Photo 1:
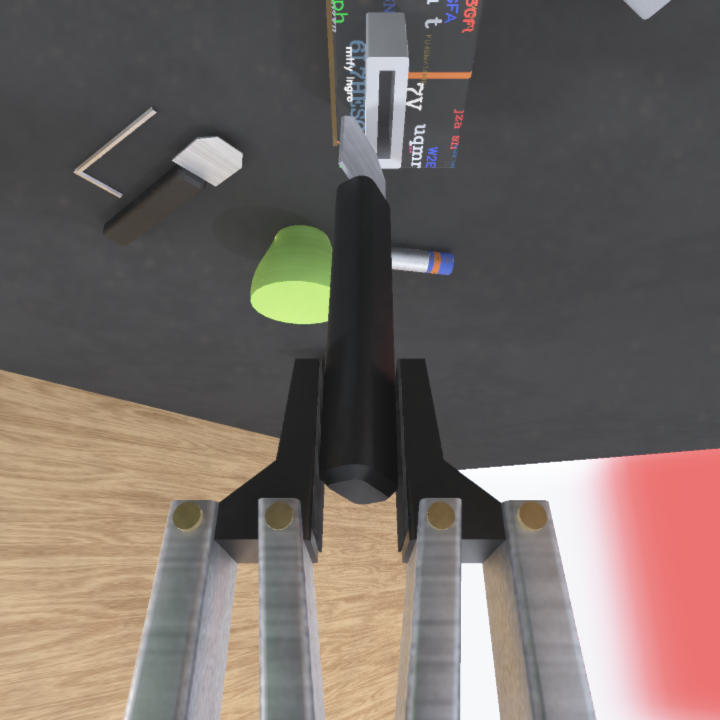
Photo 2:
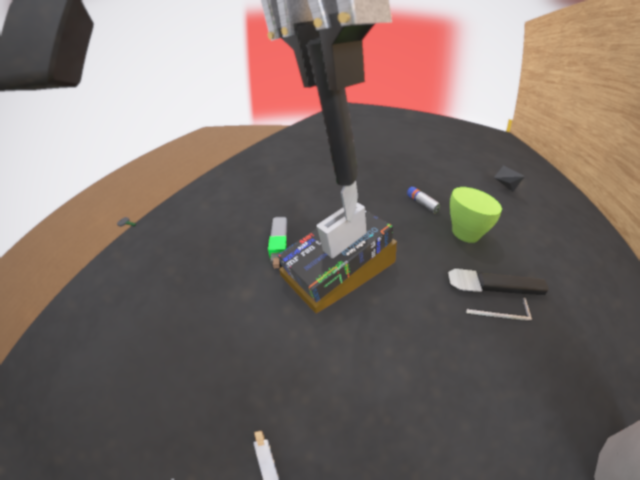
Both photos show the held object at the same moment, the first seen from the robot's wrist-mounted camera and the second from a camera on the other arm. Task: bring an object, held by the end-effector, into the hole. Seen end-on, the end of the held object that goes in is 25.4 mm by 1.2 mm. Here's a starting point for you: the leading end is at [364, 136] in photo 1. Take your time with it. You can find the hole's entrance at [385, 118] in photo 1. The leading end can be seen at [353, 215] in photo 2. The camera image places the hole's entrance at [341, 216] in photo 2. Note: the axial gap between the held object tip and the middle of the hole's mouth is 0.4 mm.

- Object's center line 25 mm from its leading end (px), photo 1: [363, 185]
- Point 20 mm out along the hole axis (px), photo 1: [387, 159]
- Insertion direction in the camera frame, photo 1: [0.00, -0.84, 0.54]
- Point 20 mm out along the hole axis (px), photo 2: [337, 193]
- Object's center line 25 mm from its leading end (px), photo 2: [348, 186]
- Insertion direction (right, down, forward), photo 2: [0.18, 0.69, 0.70]
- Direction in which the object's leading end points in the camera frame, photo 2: [0.20, 0.66, 0.72]
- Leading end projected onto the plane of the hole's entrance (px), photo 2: [353, 215]
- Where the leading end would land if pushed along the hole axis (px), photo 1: [364, 135]

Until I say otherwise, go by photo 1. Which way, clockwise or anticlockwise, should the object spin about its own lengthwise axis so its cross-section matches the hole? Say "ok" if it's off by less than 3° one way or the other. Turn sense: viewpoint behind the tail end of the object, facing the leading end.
Clockwise

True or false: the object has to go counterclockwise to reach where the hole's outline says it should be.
False.

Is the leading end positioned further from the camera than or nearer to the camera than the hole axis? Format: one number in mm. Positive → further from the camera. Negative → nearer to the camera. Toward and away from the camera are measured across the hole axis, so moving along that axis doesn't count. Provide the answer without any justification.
5

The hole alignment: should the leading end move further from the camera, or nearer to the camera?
Nearer

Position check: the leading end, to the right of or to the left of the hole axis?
Left

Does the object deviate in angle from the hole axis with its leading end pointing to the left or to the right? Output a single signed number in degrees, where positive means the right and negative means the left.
1

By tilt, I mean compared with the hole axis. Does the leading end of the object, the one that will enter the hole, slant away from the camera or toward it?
away

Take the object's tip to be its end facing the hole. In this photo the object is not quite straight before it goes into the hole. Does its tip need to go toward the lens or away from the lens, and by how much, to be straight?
Toward the lens, 2°

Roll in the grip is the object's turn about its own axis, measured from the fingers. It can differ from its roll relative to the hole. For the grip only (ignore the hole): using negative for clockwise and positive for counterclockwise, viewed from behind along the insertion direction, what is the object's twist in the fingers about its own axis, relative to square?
30°

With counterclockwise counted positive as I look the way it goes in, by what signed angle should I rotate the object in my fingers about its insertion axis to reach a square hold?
-30°
